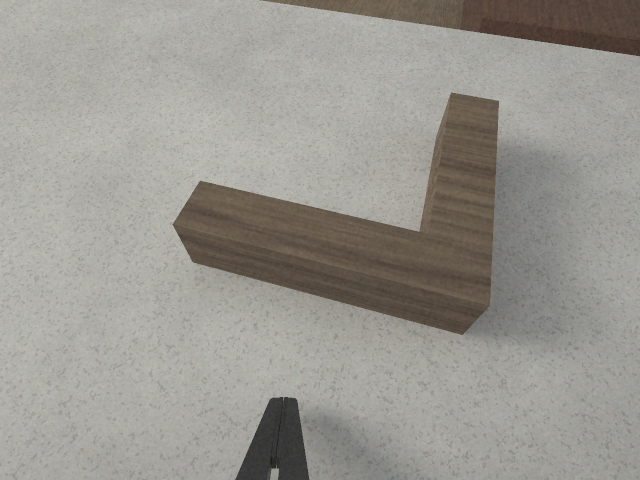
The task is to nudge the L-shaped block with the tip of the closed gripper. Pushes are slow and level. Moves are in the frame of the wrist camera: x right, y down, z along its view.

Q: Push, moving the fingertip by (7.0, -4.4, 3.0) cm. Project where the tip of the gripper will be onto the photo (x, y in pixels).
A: (476, 252)

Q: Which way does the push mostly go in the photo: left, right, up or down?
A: right

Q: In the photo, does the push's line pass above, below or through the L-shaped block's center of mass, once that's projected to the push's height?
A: Below it

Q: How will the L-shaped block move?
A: It slides, and turns counterclockwise by about 20° (seen from above).
